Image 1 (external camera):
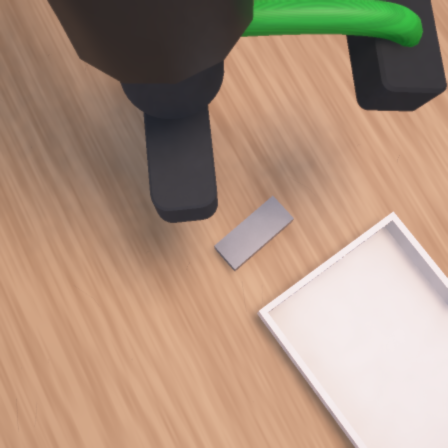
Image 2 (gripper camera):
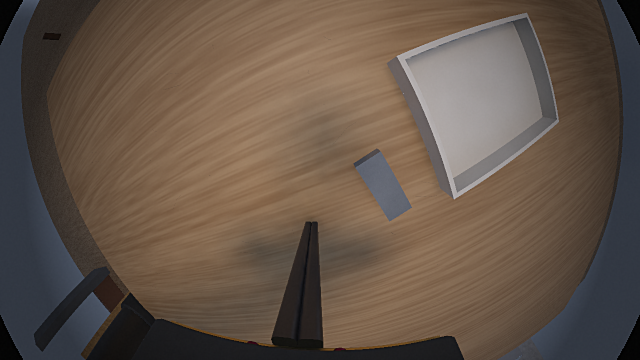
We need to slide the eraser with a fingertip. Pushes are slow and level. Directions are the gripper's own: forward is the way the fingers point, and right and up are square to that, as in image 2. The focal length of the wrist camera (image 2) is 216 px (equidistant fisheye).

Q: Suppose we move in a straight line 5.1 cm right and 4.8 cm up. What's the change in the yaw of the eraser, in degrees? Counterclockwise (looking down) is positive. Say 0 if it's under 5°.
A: -36

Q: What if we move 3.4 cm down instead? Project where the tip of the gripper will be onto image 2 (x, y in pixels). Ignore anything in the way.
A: (312, 261)

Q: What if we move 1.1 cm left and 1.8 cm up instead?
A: (297, 209)
